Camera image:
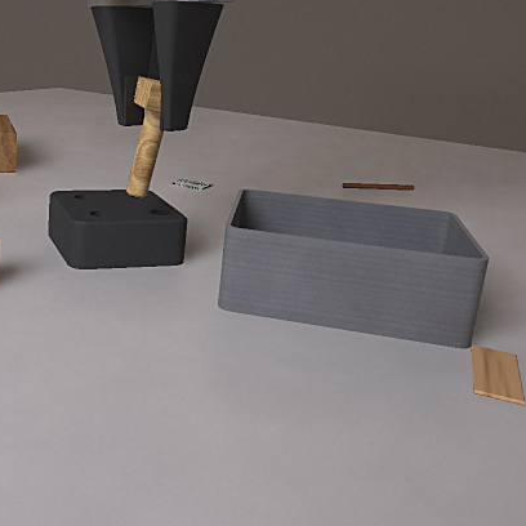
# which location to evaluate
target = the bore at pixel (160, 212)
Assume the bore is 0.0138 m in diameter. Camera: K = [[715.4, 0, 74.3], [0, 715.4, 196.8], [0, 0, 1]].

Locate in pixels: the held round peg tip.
(135, 194)

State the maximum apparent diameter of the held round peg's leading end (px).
17 px

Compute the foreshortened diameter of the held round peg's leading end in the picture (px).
4 px

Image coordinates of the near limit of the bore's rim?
(160, 215)

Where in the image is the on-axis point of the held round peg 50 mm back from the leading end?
(156, 116)

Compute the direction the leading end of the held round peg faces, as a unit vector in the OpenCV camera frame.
[-0.23, 0.94, 0.25]

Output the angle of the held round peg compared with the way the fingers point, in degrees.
13 degrees

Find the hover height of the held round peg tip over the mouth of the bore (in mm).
15.2 mm

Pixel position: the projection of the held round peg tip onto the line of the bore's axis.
(162, 189)

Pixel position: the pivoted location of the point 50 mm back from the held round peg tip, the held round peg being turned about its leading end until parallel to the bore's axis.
(141, 114)

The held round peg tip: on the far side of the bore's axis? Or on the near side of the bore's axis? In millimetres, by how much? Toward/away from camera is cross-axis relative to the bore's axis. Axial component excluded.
Unclear from this view: probably between 24.0 mm to the near side and 10.0 mm to the near side. I'd look again from closer, or from another side.

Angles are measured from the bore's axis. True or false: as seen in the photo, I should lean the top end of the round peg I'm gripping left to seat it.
True

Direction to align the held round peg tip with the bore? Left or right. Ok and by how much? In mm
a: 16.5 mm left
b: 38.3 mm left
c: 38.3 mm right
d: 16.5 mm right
d

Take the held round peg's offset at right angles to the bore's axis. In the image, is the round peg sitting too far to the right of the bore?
No
